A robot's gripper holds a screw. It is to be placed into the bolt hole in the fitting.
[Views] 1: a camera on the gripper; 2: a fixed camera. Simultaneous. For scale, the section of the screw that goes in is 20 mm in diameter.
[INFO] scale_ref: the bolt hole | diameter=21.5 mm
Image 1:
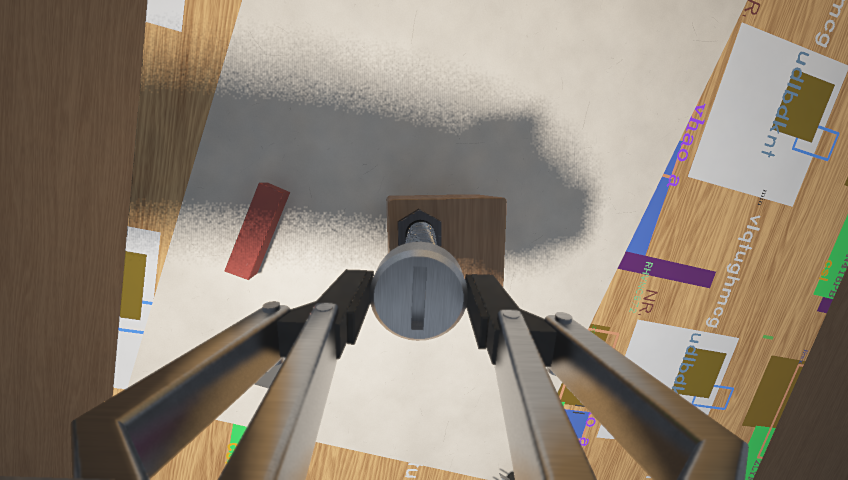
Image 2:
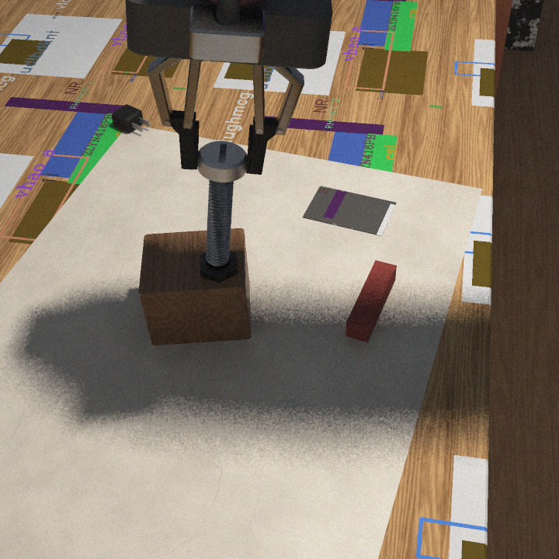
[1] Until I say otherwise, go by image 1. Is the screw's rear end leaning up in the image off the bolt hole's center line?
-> No

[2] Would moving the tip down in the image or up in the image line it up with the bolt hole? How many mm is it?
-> 0.0 mm

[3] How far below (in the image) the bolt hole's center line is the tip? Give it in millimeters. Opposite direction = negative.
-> 0.0

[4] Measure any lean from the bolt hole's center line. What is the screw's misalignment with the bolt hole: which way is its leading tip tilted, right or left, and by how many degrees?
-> Right, 8 degrees

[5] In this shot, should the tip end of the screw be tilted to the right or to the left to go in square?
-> It should be tilted to the left.

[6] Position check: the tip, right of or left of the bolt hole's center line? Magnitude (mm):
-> 0.4 mm right

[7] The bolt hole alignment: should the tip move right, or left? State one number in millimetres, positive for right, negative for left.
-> -0.4
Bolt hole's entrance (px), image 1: [420, 234]
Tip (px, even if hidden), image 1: [421, 234]
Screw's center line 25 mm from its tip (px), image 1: [420, 243]
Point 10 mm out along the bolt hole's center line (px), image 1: [421, 236]
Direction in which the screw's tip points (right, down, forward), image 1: [0.00, -0.24, 0.97]
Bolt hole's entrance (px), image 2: [218, 261]
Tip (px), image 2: [217, 259]
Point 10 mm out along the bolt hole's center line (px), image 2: [217, 252]
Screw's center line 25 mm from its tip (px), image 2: [218, 236]
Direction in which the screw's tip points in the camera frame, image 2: [-0.09, 0.74, 0.67]
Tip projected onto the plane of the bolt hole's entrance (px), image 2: [217, 261]
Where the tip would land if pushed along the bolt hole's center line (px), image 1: [420, 234]
